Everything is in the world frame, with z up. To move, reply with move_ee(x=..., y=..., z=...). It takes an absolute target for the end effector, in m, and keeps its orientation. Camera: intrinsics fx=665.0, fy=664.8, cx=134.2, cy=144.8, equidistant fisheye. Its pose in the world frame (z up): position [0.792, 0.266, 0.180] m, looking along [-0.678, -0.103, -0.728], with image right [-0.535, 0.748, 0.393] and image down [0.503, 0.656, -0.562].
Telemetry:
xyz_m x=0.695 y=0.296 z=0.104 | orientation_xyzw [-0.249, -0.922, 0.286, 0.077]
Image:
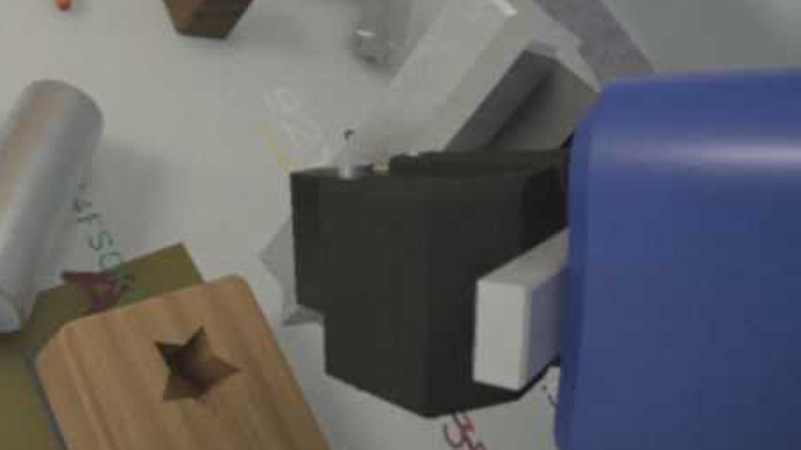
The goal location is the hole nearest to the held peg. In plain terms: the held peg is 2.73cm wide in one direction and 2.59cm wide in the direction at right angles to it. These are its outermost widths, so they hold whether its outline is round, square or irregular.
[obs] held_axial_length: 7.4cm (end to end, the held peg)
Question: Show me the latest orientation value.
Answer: [-0.249, -0.922, 0.286, 0.077]
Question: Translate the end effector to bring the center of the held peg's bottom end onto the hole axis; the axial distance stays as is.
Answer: move_ee(x=0.695, y=0.296, z=0.104)
